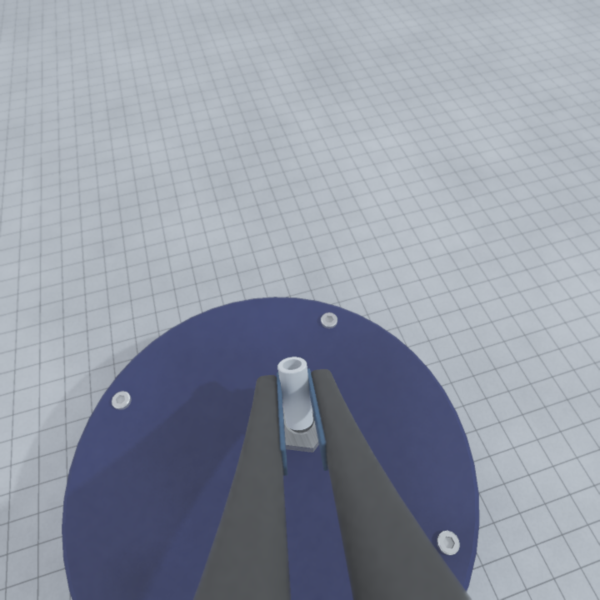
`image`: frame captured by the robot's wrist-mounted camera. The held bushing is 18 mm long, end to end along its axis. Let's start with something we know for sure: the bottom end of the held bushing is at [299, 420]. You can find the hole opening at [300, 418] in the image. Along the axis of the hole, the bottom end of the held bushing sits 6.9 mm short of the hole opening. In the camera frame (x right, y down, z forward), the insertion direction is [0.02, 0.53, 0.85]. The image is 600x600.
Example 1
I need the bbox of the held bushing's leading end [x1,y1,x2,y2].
[285, 412, 312, 430]

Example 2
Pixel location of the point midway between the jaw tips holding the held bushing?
[294, 380]

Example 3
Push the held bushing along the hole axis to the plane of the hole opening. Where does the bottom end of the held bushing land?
[299, 428]

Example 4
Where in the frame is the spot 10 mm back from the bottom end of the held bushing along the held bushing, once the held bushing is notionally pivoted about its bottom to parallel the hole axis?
[298, 408]

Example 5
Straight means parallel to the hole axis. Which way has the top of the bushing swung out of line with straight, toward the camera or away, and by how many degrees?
Away from the camera, 33°

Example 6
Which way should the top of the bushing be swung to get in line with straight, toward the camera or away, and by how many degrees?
Toward the camera, 33°

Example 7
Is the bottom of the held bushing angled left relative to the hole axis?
no

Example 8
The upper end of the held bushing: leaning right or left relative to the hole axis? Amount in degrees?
3° left

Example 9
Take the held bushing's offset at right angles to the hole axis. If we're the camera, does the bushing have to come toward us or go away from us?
away from us
